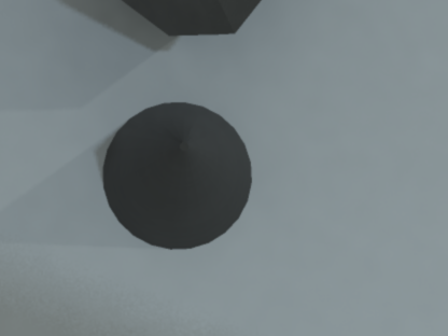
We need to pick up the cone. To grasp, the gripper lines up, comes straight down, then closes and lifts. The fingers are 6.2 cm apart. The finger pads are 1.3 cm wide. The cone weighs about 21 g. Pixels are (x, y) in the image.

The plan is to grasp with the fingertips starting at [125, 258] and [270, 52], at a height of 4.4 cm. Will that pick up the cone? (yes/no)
no
